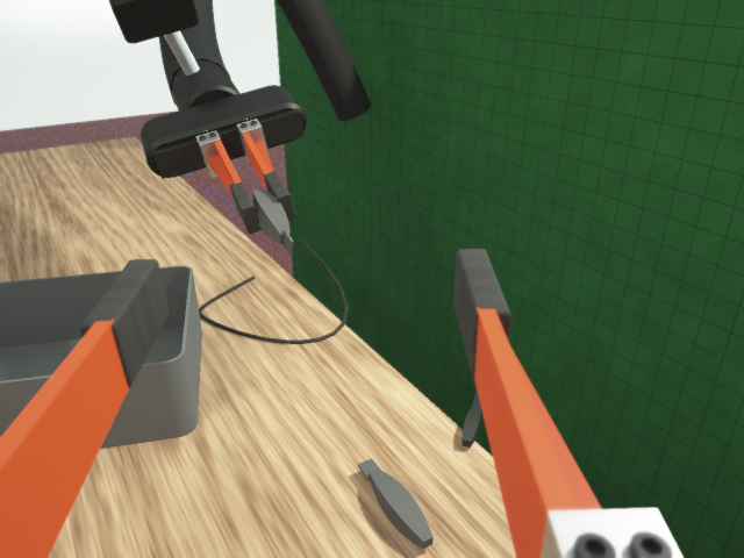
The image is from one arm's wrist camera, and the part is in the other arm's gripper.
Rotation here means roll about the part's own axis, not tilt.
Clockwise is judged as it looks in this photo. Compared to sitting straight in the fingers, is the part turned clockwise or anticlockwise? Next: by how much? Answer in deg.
clockwise, 15 degrees
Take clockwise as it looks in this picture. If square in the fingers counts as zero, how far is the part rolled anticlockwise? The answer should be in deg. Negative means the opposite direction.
-15
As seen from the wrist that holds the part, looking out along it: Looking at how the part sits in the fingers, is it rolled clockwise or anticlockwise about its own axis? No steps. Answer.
anticlockwise
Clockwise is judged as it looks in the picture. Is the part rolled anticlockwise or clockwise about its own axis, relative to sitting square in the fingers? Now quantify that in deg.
clockwise, 15 degrees
